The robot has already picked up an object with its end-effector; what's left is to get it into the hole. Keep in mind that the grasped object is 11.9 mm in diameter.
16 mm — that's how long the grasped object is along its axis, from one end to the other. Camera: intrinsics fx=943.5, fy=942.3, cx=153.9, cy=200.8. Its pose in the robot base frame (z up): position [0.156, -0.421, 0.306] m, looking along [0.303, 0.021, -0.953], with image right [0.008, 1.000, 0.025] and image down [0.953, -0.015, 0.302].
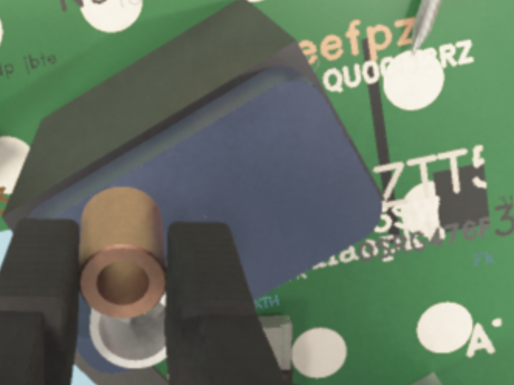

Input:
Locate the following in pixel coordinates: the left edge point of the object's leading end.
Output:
(81, 222)
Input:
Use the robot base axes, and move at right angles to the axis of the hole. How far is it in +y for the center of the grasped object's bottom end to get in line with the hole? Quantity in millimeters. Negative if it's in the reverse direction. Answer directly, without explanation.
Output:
1.8
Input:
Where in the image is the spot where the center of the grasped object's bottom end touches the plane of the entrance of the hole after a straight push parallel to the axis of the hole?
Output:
(122, 203)
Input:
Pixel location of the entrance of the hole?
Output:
(135, 327)
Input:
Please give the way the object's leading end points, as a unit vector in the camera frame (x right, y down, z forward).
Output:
[-0.04, -0.48, 0.87]
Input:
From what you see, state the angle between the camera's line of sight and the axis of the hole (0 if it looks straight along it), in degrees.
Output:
25°
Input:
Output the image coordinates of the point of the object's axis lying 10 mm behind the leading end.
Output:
(122, 258)
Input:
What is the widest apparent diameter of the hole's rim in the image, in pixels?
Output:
74 px
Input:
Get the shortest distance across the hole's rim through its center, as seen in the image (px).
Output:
67 px
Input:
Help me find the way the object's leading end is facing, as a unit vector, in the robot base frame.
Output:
[-0.20, -0.01, -0.98]
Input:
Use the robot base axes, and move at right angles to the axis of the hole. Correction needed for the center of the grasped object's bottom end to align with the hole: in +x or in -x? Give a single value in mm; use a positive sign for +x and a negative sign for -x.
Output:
21.5
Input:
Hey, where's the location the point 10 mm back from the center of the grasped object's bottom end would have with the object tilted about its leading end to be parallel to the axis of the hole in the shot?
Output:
(121, 245)
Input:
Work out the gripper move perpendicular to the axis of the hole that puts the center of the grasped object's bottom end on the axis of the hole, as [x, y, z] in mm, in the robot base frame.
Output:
[21.5, 1.8, 0.0]
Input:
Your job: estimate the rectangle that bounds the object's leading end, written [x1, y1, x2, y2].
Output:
[81, 187, 161, 255]
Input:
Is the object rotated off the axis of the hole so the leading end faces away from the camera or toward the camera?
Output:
Toward
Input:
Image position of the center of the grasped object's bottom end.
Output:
(121, 222)
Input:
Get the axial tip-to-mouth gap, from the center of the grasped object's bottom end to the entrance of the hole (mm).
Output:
9.1 mm
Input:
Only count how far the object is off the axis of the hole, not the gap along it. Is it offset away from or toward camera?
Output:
Toward
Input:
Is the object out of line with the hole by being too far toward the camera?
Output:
Yes
